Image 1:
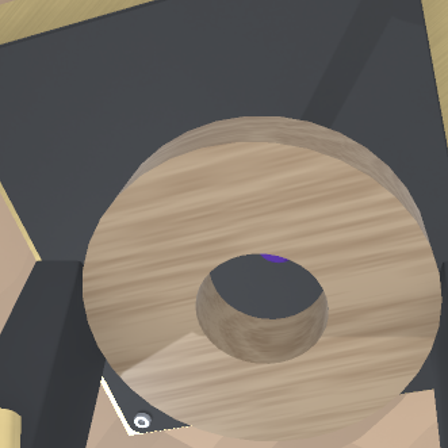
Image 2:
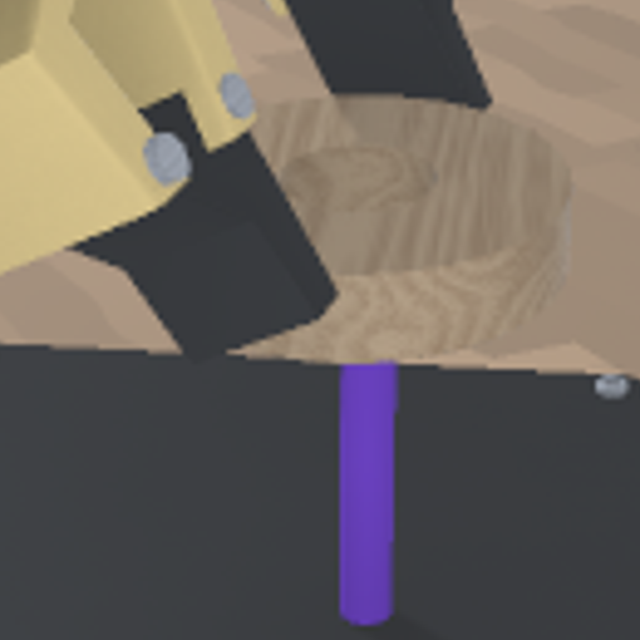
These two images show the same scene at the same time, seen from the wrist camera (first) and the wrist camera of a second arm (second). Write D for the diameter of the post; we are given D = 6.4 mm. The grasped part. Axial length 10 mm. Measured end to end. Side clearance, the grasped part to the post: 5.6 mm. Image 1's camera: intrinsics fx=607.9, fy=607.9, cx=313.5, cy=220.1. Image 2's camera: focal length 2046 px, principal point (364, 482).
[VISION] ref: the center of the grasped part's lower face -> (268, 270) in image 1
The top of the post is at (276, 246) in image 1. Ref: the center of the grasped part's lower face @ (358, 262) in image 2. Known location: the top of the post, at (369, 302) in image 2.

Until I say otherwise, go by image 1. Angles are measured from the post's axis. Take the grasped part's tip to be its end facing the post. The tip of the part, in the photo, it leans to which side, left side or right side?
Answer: left
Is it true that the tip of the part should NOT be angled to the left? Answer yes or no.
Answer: yes
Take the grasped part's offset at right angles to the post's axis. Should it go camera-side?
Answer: Yes.
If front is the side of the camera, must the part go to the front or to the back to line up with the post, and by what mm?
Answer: To the front, 2 mm.
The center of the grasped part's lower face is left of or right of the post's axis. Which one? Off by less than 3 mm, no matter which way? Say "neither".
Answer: neither
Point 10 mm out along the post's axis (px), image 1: (267, 281)
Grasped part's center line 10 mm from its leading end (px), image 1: (262, 309)
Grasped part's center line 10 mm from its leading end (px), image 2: (357, 181)
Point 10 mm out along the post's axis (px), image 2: (370, 221)
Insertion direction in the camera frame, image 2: [-0.01, 0.87, 0.50]
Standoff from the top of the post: 5 mm
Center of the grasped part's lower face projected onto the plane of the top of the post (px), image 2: (358, 298)
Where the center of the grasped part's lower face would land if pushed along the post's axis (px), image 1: (272, 255)
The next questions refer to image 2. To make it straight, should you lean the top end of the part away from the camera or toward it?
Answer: away
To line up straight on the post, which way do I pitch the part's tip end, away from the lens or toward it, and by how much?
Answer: Toward the lens, 2.8°
